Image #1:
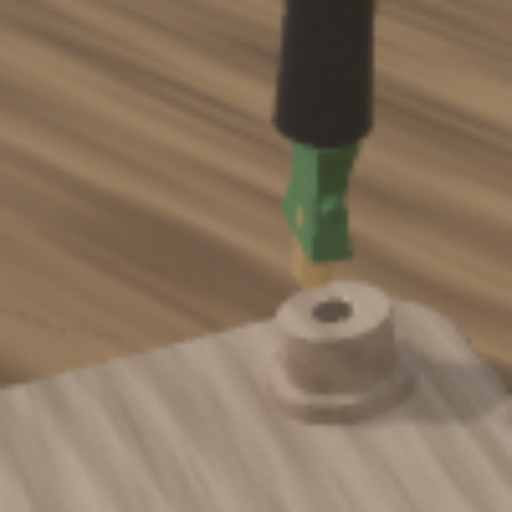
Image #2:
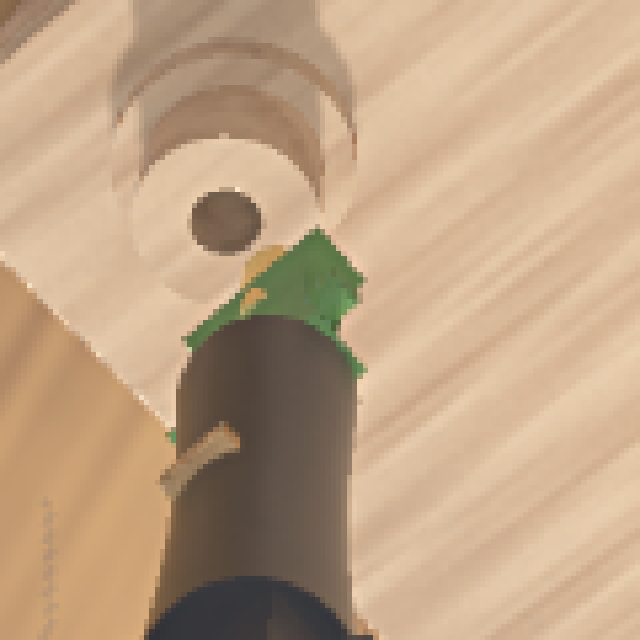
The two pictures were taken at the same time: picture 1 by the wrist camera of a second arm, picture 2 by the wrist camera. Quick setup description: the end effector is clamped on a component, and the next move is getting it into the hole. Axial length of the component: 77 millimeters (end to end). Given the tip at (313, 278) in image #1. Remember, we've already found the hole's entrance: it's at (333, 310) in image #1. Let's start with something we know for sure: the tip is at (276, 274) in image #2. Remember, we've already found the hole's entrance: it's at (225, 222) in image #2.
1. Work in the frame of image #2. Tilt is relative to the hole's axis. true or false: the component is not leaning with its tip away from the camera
false
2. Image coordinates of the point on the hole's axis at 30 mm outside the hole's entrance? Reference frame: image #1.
(297, 37)
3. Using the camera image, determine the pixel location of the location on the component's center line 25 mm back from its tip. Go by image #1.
(326, 57)
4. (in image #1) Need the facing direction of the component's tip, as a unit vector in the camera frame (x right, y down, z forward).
[-0.15, 0.82, 0.55]
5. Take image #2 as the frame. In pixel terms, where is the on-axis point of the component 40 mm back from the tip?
(252, 615)
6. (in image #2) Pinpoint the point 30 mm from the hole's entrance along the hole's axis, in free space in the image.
(181, 543)
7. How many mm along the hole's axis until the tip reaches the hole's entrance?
5.6 mm
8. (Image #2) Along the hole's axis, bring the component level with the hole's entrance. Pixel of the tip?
(281, 223)
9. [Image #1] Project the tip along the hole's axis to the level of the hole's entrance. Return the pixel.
(320, 327)
